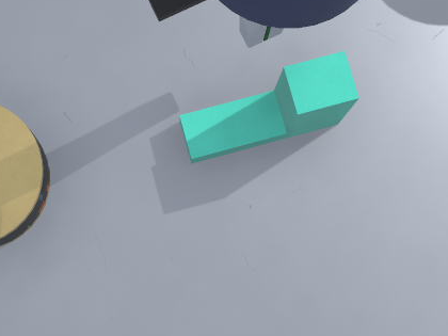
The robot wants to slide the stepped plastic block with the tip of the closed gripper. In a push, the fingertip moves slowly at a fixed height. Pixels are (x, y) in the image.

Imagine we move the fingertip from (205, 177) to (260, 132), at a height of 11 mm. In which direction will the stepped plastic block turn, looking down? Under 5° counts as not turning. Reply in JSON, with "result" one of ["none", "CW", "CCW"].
{"result": "CW"}
